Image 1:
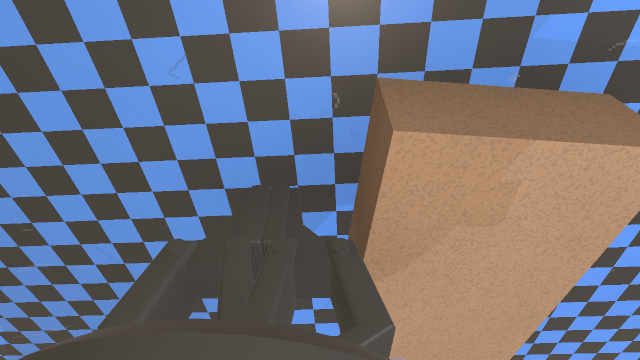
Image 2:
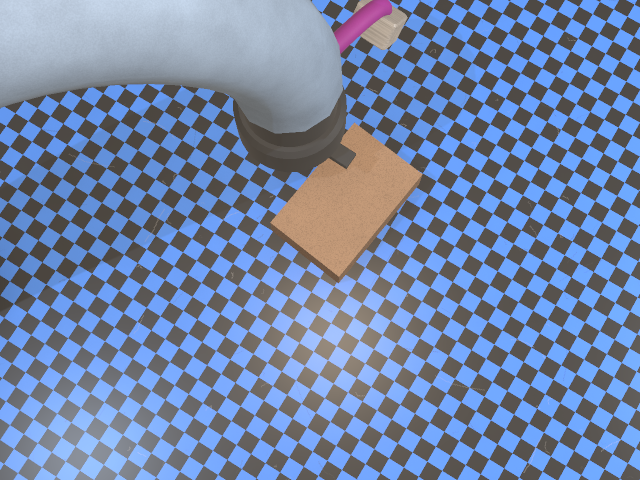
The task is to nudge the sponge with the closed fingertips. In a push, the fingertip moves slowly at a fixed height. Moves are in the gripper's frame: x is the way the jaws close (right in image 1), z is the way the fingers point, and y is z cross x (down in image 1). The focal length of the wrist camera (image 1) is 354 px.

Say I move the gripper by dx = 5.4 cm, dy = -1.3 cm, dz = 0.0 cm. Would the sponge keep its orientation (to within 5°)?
No

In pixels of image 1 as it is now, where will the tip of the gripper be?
[445, 174]

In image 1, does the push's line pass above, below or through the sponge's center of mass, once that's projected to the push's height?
Above it

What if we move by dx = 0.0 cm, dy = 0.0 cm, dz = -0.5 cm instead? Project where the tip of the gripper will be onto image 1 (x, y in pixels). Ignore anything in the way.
[271, 216]

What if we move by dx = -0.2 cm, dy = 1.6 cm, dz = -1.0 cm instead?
[270, 258]

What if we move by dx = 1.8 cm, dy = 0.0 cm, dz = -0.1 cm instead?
[327, 208]

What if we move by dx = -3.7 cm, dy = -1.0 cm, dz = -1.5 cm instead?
[133, 217]
